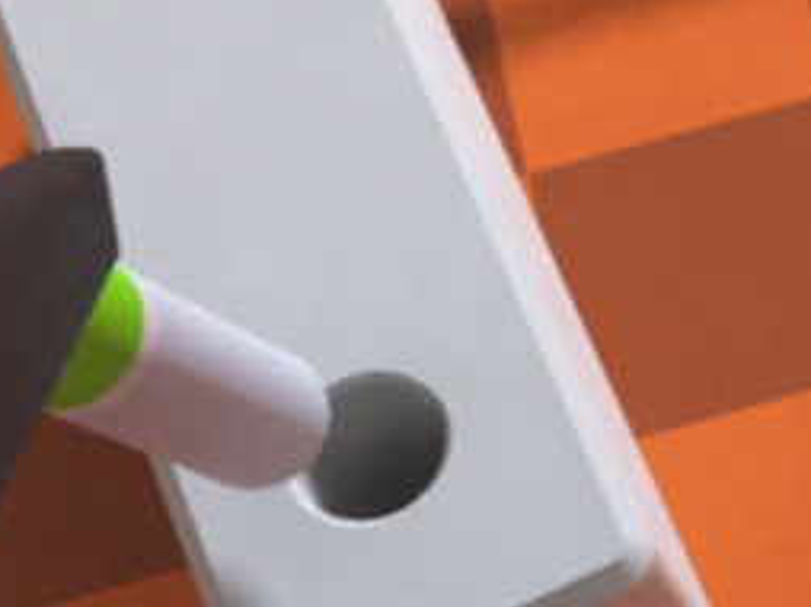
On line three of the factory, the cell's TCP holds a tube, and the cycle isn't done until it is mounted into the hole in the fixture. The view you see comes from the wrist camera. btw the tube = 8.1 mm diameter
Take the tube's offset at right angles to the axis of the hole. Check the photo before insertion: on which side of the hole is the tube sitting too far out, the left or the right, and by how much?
The left, 3.6 mm
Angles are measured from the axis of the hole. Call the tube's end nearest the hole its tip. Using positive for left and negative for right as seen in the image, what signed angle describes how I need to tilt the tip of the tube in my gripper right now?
9°
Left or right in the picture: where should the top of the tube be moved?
Right
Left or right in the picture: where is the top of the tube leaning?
Left
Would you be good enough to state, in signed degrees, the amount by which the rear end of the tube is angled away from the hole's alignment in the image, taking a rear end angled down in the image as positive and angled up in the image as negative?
+8°
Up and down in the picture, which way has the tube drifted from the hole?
Down
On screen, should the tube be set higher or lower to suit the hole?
higher
